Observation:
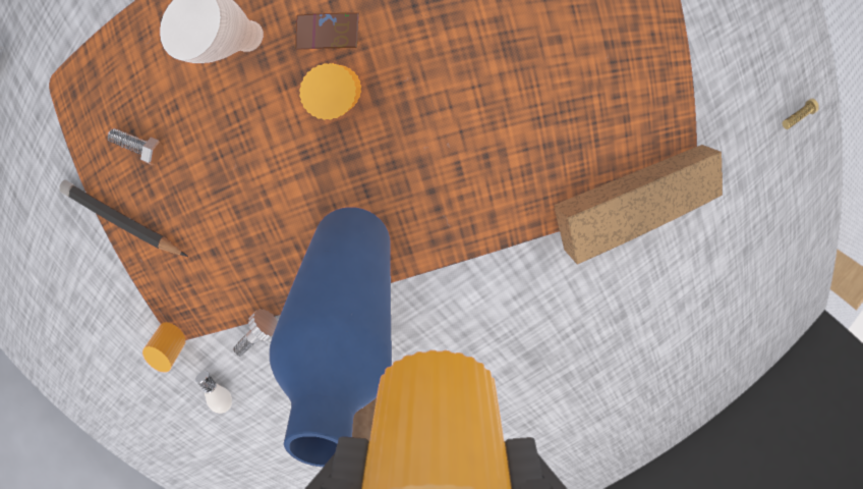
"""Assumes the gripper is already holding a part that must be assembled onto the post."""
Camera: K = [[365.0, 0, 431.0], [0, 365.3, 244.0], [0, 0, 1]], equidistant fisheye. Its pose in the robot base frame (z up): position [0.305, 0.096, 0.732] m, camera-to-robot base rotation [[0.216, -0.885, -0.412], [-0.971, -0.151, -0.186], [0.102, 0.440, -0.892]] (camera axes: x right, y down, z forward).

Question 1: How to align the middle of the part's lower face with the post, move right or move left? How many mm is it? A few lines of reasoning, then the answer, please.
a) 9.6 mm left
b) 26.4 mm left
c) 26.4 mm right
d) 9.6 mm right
Leading end at [437, 391], post at [317, 451]
Gap along the axis ≈ 3.9 mm
Pushed straight on, it lands at [435, 377]
Its miss has a component of 115.8 px right
Scale that way ≈ 4.39 px/mm
Offset = 115.8 / 4.39 = 26.4 mm
Final answer: b

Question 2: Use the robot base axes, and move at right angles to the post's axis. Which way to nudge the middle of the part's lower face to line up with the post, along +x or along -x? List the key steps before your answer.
Move right ≈ -26.3 mm, along [0.09, -1.00, 0.00]
Move farther from the camera ≈ 31.2 mm, along [-1.00, -0.09, 0.00]
x: -26.3 × 0.09 + 31.2 × -1.0 = -33.6 mm
Final answer: -x

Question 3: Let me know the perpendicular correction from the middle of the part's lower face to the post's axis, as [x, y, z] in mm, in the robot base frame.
[-33.4, 23.5, 0.0]

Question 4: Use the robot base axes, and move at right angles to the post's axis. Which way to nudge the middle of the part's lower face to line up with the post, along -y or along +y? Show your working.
Move right ≈ -26.3 mm, along [0.09, -1.00, 0.00]
Move farther from the camera ≈ 31.2 mm, along [-1.00, -0.09, 0.00]
y: -26.3 × -1.0 + 31.2 × -0.09 = 23.5 mm
Final answer: +y

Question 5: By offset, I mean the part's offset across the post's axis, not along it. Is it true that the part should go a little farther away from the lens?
Yes

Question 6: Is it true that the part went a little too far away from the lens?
No

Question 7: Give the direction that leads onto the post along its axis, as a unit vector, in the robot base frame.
[0.00, 0.00, -1.00]

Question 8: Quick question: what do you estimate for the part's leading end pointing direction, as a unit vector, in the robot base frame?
[0.02, -0.11, -0.99]
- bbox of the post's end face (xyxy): [283, 432, 350, 467]
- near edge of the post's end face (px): [313, 433]
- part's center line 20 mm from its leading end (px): [436, 482]
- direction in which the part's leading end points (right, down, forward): [0.01, -0.44, 0.90]
